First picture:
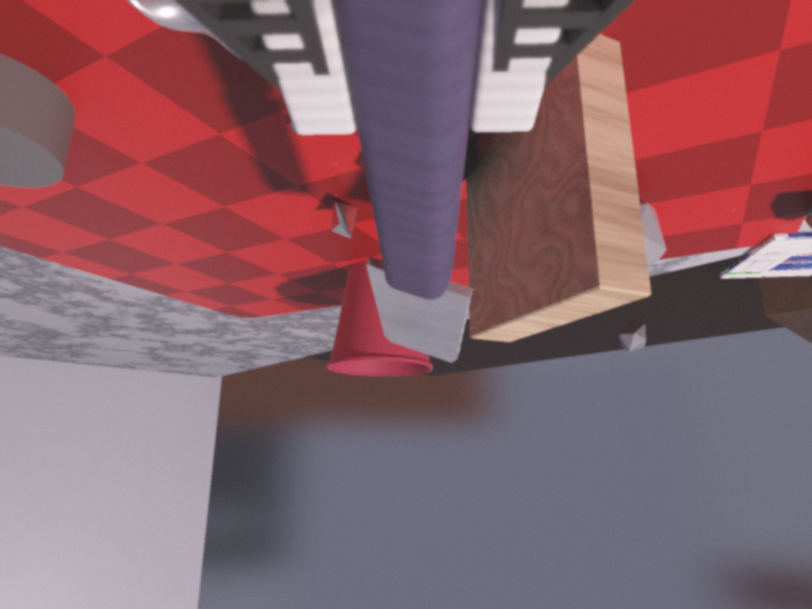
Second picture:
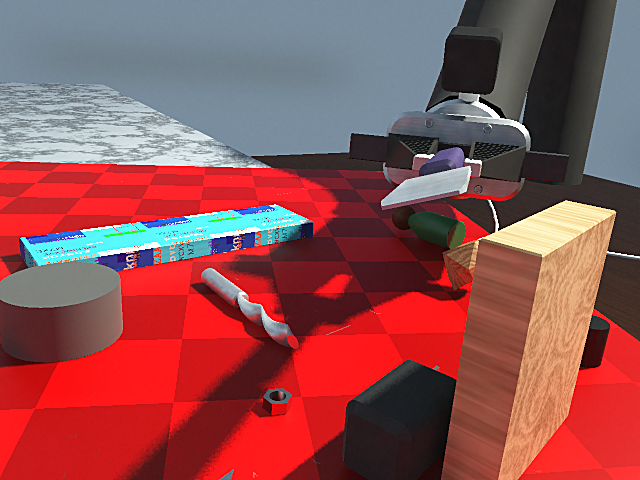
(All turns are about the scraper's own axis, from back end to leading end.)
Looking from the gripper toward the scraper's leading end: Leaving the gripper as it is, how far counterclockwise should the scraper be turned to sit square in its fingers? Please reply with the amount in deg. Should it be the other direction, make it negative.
19
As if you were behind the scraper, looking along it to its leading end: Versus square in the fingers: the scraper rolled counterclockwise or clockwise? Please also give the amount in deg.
19° clockwise
